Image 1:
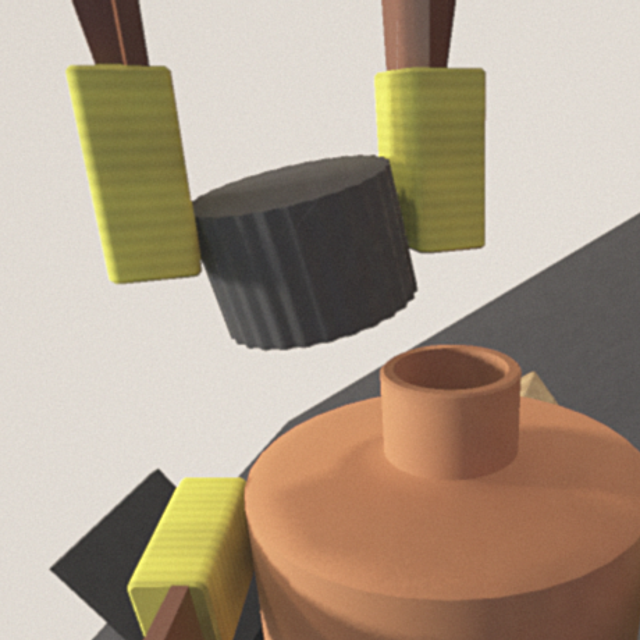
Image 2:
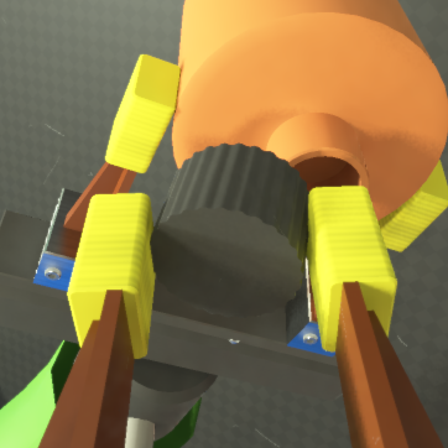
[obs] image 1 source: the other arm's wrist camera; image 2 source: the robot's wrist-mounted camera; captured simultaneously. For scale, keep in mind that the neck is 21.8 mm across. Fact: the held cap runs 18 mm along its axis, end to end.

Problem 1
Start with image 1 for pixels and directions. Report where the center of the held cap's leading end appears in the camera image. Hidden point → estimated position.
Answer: (324, 306)

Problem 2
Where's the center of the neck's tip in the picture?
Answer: (451, 367)

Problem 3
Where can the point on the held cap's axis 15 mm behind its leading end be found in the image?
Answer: (294, 204)

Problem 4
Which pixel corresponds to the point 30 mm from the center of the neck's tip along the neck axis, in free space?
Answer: (450, 161)

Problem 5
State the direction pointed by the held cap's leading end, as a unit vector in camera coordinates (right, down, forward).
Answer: [0.18, 0.84, 0.51]

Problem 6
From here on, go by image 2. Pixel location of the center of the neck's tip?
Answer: (320, 189)

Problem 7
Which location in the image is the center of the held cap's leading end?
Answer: (241, 200)

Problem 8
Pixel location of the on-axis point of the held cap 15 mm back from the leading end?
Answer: (227, 254)

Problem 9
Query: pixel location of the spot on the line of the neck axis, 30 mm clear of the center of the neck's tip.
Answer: (342, 296)

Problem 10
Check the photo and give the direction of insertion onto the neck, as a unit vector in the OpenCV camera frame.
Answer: [-0.03, -0.60, 0.80]

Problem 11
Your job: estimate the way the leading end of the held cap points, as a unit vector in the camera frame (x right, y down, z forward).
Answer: [0.18, -0.60, 0.78]

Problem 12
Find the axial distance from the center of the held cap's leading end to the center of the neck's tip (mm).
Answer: 10.1 mm

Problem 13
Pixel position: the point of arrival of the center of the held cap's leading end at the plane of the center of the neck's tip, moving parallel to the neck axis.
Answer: (239, 168)

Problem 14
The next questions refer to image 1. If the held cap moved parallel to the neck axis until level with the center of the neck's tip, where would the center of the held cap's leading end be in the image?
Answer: (329, 371)

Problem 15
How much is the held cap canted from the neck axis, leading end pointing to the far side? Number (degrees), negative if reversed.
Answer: 5

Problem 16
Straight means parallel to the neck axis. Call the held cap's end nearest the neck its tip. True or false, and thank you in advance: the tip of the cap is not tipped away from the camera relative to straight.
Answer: False

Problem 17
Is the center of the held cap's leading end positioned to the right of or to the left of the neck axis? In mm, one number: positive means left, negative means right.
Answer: 18.5

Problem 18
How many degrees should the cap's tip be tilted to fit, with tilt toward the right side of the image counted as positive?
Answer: -11°

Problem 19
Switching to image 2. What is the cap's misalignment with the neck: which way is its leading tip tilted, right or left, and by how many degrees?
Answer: Right, 12 degrees

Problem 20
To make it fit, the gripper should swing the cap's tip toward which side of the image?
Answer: Left
